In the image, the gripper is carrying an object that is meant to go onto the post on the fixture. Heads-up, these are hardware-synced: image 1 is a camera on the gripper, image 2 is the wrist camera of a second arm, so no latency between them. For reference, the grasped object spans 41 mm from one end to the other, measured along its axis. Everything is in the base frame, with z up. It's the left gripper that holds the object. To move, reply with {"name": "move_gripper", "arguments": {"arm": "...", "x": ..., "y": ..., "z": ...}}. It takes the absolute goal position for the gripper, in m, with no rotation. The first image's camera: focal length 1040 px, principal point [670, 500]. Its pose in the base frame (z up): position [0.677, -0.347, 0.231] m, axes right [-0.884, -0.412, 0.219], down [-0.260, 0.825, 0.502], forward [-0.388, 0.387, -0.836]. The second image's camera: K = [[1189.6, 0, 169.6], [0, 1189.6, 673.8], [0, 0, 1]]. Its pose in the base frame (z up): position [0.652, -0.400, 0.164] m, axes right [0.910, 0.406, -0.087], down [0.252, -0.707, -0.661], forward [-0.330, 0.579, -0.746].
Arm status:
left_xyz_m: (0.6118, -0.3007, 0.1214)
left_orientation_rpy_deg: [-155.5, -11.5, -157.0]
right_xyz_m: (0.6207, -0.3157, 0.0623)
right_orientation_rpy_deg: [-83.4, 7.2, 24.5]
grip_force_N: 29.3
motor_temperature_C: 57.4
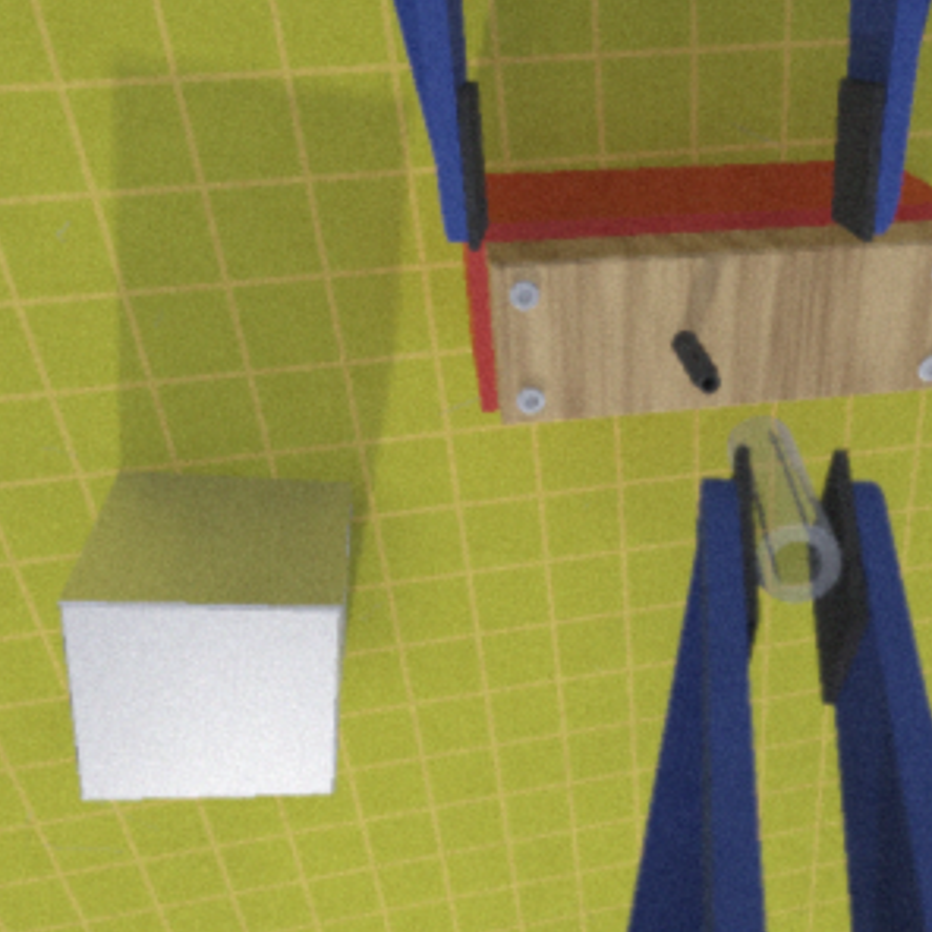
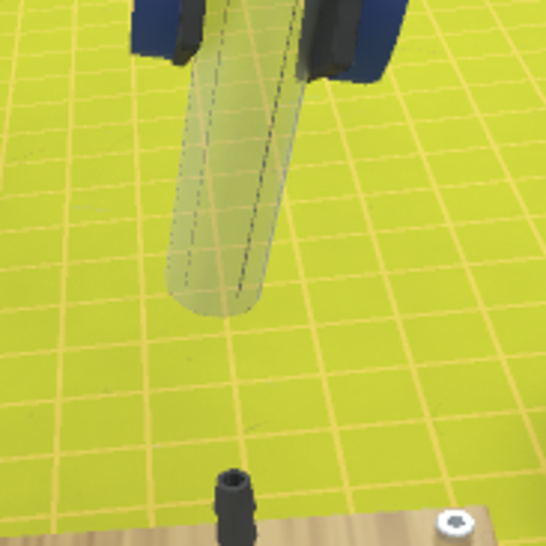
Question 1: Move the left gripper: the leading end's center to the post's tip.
{"name": "move_gripper", "arguments": {"arm": "left", "x": 0.6120, "y": -0.2989, "z": 0.0944}}

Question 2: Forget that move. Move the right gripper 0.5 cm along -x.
{"name": "move_gripper", "arguments": {"arm": "right", "x": 0.6157, "y": -0.3157, "z": 0.0623}}

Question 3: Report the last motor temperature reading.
57.4 C
